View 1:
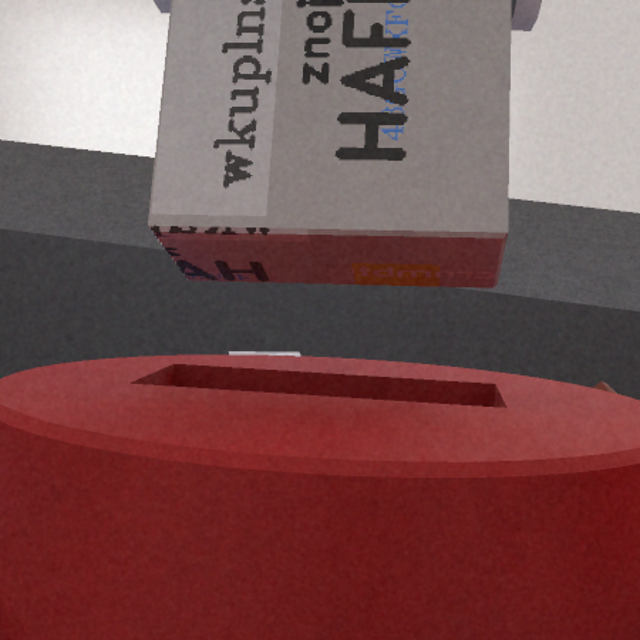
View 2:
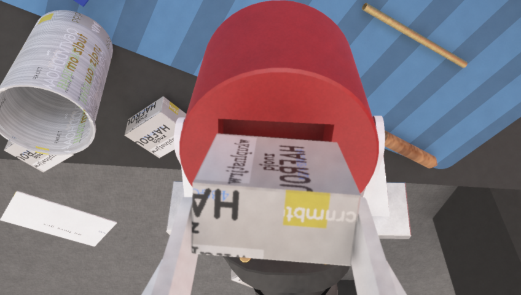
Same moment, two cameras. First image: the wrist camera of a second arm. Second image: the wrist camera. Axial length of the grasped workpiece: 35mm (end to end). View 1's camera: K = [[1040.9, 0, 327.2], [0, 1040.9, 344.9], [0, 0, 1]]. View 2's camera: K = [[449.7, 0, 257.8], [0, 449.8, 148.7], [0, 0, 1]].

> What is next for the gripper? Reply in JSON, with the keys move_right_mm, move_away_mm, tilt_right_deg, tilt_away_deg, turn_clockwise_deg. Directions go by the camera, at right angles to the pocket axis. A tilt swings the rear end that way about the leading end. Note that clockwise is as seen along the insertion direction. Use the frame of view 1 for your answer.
{"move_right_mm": -0.1, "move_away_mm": -1.7, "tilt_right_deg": 0, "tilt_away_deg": -19, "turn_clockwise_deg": -1}
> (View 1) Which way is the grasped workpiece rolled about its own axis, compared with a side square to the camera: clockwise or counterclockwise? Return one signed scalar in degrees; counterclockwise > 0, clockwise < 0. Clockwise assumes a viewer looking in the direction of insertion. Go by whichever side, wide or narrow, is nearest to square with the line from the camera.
-6
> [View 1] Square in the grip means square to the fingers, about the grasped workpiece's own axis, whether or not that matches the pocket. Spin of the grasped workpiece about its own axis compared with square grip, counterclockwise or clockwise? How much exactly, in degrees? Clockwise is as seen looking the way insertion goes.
clockwise, 4°
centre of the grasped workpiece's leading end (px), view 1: [332, 261]
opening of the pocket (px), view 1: [324, 383]
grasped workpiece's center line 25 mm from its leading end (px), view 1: [346, 15]
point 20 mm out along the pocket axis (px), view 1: [335, 158]
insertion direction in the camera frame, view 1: [-0.05, 0.99, 0.09]
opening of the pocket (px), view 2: [274, 144]
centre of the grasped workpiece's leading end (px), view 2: [274, 164]
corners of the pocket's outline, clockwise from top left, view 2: [217, 118], [334, 124], [326, 169], [218, 163]
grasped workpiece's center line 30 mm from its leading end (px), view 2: [273, 214]
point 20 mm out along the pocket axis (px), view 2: [274, 192]
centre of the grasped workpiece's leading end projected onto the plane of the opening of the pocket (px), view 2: [274, 139]
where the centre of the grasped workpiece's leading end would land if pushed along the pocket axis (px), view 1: [326, 381]
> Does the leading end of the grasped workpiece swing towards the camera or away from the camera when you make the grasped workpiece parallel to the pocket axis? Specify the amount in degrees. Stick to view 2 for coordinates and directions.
towards, 19°
